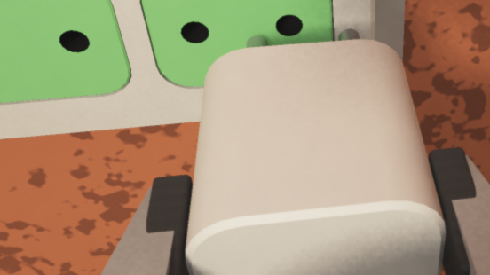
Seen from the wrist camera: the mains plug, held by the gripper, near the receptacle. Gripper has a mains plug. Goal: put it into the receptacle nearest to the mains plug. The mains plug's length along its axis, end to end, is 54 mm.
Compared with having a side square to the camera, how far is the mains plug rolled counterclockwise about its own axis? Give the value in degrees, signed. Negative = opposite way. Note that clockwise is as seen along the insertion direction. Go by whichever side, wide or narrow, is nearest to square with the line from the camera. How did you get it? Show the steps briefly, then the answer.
Across its tip, its midline runs from [246, 43] to [358, 34]
Square to the camera, that would run from [246, 43] to [358, 35]
So it's rolled about 0°
Final answer: 0
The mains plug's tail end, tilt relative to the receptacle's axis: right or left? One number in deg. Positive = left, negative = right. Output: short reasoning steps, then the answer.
Tip at [303, 39]
50 mm back along its center line: [318, 244]
If it were straight, that would be at [319, 244]
The difference has a component of 0.3 px left
At about 6.82 px/mm, that's 0.3 / 6.82 = 0.0 mm
Its tail end leans asin(0.0 / 50) = 0° that way
Final answer: 0
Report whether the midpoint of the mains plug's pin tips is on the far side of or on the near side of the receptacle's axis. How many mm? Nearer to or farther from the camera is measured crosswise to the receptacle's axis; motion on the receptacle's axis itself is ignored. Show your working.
Tip at [303, 39], receptacle at [242, 29]
Gap along the axis ≈ 1.1 mm
Pushed straight in, it lands at [303, 35]
Its miss has a component of 7.8 px to the far side
Scale that way ≈ 3.87 px/mm
Offset = 7.8 / 3.87 = 2.0 mm
Final answer: Far side, 2.0 mm
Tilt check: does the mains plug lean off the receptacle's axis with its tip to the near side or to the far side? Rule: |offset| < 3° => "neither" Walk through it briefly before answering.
If it were straight, the mains plug would be seen about 37° from end-on
It's seen about 37° from end-on
Its tail end leans 37 - 37 = 0°
Final answer: neither
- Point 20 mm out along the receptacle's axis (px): [239, 94]
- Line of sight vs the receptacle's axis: 36°
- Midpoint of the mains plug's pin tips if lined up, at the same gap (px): [242, 32]
